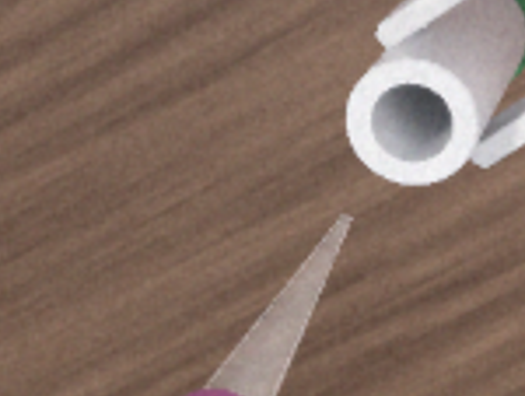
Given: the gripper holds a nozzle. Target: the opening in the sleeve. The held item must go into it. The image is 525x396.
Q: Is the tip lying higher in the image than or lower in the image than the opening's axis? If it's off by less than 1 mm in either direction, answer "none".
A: higher

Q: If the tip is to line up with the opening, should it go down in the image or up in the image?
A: down

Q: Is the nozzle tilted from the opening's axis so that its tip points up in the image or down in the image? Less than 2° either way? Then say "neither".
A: neither

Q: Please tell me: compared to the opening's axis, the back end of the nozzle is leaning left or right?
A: right

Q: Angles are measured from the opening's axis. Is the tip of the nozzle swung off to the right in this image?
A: No.

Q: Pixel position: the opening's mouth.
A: (411, 123)

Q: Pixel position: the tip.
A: (345, 219)

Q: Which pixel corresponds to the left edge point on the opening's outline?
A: (370, 122)

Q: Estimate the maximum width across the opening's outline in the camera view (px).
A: 84 px

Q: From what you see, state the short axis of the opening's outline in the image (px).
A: 78 px

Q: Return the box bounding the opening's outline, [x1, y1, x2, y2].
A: [370, 83, 453, 162]

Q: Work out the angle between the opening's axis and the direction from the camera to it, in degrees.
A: 24°

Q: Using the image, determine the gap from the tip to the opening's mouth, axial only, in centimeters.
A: 4.17 cm

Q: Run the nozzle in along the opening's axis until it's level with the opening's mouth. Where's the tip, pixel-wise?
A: (420, 111)

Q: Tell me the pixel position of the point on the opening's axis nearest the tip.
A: (335, 233)
